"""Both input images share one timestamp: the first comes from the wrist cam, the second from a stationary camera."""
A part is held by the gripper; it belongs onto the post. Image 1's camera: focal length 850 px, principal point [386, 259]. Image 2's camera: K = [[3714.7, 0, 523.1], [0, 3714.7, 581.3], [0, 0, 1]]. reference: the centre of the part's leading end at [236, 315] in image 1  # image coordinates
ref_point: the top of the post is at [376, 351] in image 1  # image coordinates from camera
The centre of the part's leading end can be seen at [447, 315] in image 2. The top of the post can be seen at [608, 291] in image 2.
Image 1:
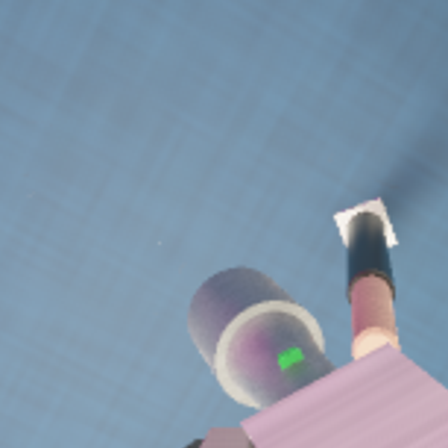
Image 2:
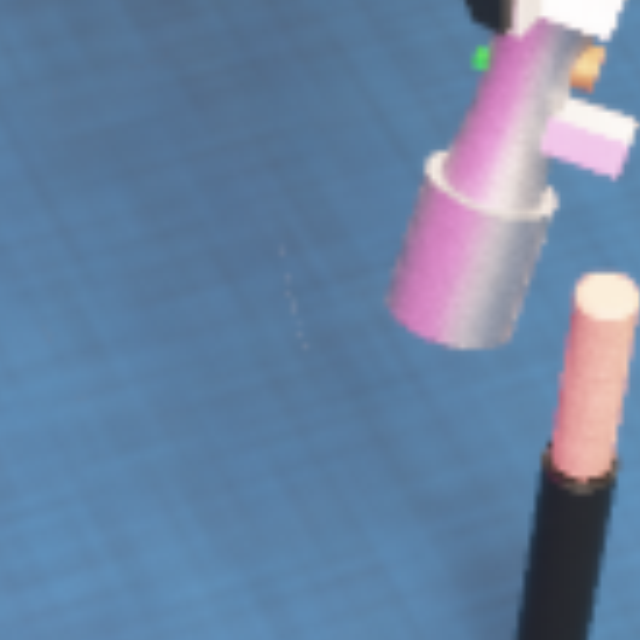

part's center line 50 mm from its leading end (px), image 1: [321, 414]
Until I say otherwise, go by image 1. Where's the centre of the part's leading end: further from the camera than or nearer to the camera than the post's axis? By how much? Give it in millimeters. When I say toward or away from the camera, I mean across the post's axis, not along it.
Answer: nearer, 8.5 mm
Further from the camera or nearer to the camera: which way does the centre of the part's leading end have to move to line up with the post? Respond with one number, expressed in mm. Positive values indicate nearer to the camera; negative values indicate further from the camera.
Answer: -8.5
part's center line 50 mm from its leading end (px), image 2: [543, 31]
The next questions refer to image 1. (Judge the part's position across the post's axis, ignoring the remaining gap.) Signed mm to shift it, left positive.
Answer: -30.4 mm
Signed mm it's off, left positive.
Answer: 30.4 mm
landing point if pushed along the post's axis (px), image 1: [243, 298]
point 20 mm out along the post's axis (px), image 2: [622, 204]
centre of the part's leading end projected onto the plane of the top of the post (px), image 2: [442, 361]
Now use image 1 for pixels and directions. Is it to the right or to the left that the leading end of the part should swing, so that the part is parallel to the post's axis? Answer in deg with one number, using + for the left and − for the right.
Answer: -22
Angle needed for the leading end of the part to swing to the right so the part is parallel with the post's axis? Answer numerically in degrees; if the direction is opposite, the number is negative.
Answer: +22
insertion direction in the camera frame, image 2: [-0.09, 0.62, 0.78]
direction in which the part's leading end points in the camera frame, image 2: [-0.29, 0.81, 0.52]
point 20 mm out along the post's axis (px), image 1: [379, 388]
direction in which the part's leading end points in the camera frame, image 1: [-0.41, -0.25, 0.88]
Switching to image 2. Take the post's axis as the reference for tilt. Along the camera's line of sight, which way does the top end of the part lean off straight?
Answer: Away from the camera
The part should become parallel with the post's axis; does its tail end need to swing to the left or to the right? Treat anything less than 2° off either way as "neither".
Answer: left
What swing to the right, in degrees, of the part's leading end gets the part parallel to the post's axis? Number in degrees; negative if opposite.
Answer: +10
